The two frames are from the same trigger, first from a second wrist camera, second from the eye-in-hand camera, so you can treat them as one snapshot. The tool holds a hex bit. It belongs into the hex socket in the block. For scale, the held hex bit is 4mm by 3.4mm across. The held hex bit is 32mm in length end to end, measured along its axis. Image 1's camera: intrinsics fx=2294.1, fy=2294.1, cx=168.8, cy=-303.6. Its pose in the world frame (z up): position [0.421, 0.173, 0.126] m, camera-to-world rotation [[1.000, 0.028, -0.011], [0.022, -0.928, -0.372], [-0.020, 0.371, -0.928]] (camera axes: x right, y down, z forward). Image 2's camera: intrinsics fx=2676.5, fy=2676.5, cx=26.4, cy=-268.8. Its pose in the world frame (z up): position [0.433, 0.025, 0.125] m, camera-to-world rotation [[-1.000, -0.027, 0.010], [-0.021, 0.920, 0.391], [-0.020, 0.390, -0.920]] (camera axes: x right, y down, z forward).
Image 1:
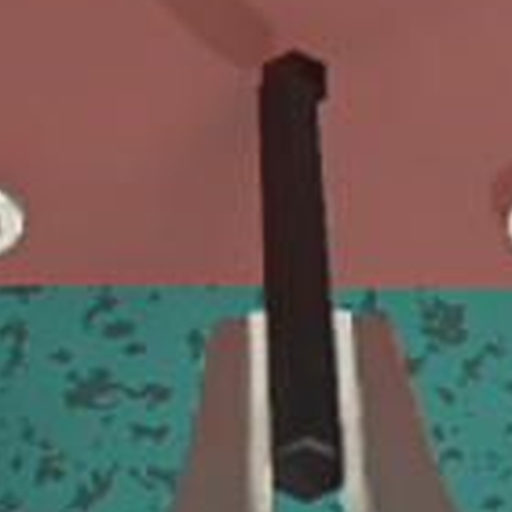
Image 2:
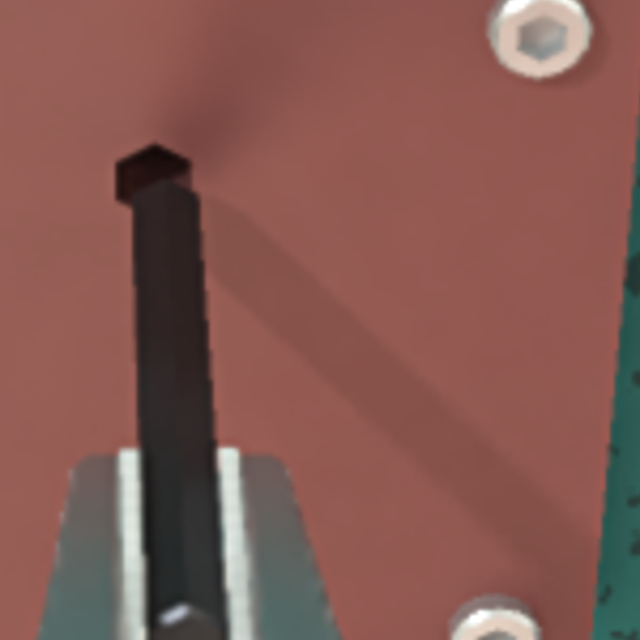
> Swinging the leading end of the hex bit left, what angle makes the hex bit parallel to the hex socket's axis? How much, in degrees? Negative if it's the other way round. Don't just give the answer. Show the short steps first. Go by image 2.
Leading end at x=165, y=208
30 mm back along its center line: x=184, y=609
If it were straight, that would be at x=185, y=616
The difference has a component of 0.5 px left
At about 24.57 px/mm, that's 0.5 / 24.57 = 0.0 mm
Its back end leans asin(0.0 / 30) = 0° that way
Final answer: 0

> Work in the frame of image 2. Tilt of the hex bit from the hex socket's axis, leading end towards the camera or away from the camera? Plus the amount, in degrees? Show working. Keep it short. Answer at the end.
If it were straight, the hex bit would be seen about 33° from end-on
It's seen about 32° from end-on
Its back end leans 33 - 32 = 1° towards the camera, so its leading end points away from the camera
Final answer: Away, 1 degree

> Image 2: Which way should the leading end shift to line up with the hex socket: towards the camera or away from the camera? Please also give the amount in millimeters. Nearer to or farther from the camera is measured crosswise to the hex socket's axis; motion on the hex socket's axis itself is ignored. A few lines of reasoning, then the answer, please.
Image 2: leading end at x=165, y=208, hex socket at x=153, y=181
Image 1: leading end at x=286, y=97, hex socket at x=294, y=81
Let g be the gap along the axis, d the offset away from image 2's camera, and s the offset to the right in image 2
s ≈ 0.5 mm
In image 2 it looks 1.4 mm out along the axis: 0.54 g + 0.84 d = 1.4
In image 1 it looks 0.9 mm out along the axis: 0.52 g - 0.85 d - 0.01 s = 0.9
Solving: g = 2.2 mm, d = 0.3 mm
Final answer: Towards, 0.3 mm

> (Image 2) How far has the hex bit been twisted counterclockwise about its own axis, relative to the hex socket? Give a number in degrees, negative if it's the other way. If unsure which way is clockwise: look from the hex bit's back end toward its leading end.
1
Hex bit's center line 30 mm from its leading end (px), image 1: x=304, y=441
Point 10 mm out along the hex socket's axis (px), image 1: x=299, y=175
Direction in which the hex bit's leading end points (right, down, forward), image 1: [0.02, -0.38, 0.92]
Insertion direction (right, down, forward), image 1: [0.02, -0.37, 0.93]
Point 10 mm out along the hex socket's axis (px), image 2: x=158, y=293
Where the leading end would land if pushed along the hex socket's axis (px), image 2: x=164, y=185
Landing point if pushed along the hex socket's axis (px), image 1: x=285, y=78

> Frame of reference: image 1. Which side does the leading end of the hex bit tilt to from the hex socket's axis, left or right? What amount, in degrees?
0 degrees

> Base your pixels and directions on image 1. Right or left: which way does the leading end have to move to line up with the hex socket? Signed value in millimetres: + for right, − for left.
0.5
